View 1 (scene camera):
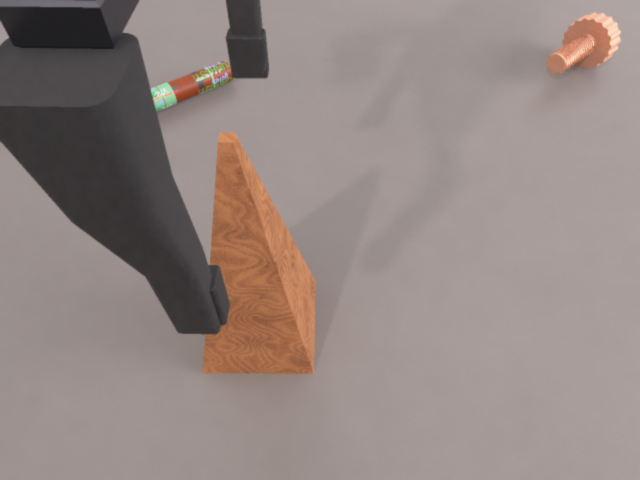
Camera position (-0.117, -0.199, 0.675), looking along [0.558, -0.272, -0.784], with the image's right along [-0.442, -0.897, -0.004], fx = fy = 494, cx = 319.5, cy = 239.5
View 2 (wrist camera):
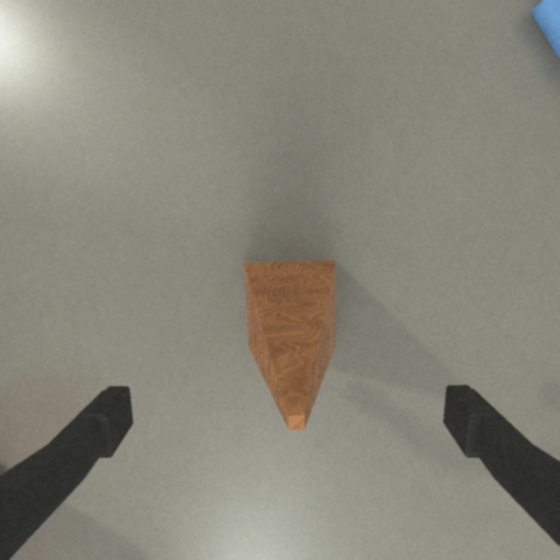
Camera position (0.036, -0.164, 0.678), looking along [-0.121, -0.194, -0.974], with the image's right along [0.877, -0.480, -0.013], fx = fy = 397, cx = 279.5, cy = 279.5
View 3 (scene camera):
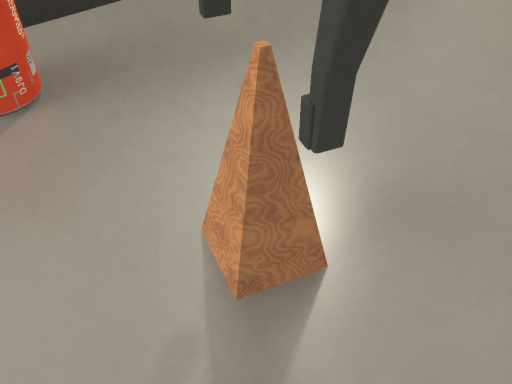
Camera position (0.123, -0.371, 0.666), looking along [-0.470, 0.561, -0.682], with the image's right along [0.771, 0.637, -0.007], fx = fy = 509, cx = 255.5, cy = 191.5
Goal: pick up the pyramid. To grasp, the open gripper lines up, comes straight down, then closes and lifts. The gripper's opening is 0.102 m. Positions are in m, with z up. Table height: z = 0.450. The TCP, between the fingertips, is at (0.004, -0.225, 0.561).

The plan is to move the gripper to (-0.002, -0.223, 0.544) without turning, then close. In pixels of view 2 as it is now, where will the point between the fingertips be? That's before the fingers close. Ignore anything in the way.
(270, 381)

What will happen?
It's held firmly, and lifts cleanly.

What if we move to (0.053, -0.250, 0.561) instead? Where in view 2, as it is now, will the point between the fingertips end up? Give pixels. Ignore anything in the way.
(455, 399)

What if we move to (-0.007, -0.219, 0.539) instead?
(253, 372)
